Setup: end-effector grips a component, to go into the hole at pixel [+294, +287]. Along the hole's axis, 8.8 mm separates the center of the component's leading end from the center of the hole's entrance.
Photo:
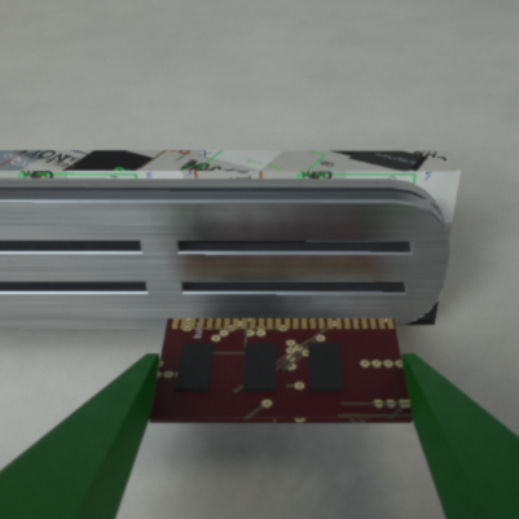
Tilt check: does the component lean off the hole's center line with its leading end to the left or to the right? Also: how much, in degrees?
0°
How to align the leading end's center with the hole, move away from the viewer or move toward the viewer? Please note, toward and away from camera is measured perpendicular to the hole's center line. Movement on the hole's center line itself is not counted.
toward
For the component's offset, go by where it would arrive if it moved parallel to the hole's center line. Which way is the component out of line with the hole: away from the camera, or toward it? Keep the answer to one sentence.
It is out of line away from the camera.
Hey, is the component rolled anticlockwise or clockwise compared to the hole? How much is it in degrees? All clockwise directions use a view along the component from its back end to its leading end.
0°
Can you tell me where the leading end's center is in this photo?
(280, 320)
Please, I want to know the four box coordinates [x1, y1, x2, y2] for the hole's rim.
[181, 282, 407, 293]
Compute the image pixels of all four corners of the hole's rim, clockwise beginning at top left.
(181, 282), (407, 283), (406, 293), (182, 292)
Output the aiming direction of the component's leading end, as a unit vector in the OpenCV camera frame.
[0.00, -0.61, 0.79]
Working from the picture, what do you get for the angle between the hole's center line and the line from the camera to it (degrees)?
37
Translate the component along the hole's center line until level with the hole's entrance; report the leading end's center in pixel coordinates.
(280, 297)
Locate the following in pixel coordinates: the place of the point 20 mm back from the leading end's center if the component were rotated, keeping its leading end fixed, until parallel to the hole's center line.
(280, 380)
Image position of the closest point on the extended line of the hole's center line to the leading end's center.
(294, 310)
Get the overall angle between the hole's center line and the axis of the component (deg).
0
